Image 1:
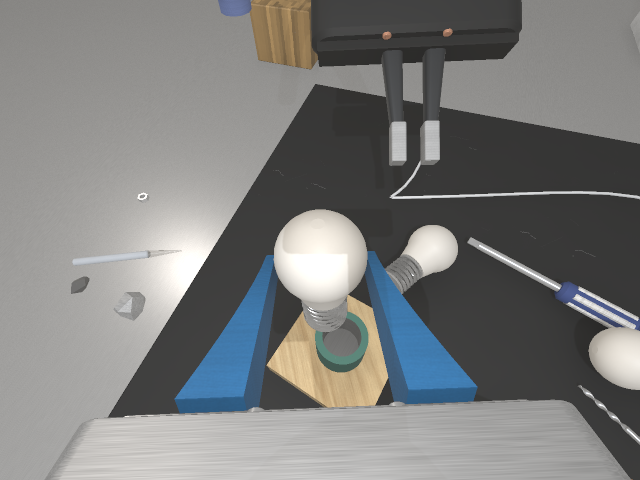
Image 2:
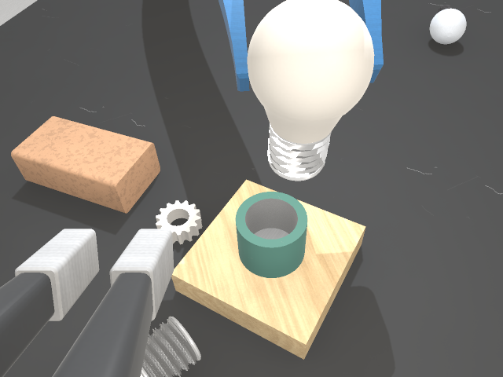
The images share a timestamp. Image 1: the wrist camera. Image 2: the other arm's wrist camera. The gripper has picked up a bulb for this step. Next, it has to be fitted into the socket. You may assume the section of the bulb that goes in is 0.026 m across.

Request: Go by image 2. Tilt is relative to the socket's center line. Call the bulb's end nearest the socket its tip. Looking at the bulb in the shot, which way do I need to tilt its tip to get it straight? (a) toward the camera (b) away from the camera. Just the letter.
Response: a
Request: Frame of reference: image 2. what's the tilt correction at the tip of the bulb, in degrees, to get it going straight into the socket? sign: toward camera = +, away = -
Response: +8°
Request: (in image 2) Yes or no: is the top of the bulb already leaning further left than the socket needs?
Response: no
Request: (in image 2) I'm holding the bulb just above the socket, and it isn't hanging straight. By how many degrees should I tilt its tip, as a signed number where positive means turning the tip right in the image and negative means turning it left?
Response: 3°
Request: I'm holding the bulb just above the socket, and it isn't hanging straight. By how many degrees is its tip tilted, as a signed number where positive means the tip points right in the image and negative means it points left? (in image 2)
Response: -3°
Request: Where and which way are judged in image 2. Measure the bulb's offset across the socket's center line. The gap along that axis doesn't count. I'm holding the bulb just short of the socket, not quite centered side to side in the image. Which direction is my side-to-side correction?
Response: Leftward.
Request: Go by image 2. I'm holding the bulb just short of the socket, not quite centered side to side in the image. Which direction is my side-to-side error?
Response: Rightward.
